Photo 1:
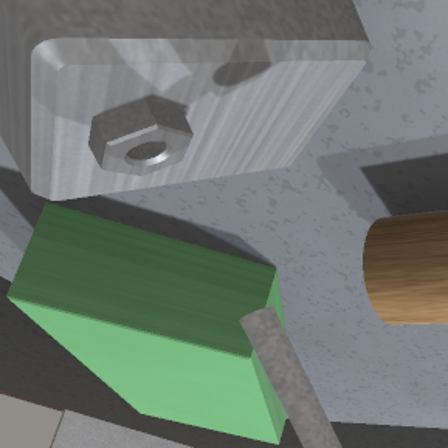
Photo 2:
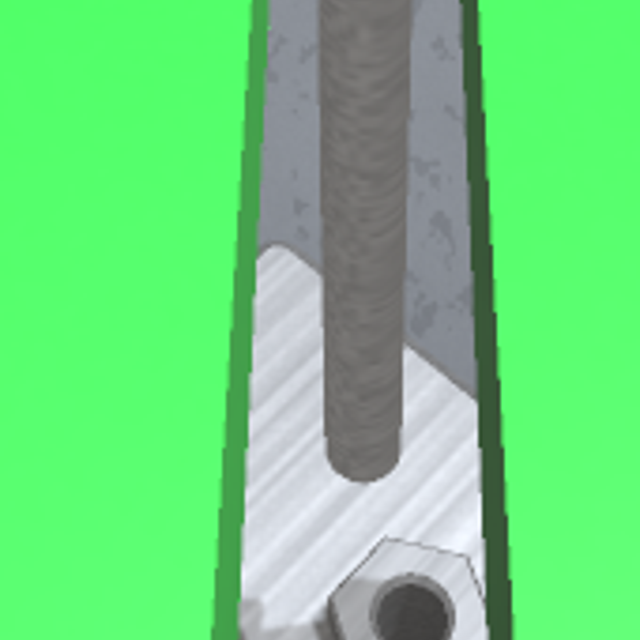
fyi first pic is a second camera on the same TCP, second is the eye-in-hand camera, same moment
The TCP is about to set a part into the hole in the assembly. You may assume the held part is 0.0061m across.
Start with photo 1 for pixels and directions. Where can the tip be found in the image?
[256, 314]
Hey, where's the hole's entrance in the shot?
[149, 154]
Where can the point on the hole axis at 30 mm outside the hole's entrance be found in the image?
[239, 331]
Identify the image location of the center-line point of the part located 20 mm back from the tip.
[310, 421]
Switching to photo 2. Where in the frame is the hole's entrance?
[412, 615]
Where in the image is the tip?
[363, 447]
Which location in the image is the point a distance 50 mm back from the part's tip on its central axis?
[364, 26]
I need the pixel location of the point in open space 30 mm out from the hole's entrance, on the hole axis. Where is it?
[418, 428]
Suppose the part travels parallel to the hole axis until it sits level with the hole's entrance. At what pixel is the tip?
[362, 625]
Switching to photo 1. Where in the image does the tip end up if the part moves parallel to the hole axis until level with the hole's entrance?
[169, 139]
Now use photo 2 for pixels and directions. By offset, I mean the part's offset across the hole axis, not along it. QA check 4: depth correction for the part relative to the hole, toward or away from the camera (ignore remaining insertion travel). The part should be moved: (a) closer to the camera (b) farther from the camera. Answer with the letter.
b
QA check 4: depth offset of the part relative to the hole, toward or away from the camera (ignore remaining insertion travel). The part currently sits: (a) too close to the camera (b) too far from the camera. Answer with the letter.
a
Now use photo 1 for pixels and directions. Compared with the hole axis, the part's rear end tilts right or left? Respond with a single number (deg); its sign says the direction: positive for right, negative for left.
0
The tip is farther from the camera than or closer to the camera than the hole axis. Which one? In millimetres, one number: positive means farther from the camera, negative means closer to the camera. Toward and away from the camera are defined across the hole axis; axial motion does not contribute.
-2.4
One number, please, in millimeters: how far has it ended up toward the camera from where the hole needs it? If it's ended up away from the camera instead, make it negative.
+2.4 mm
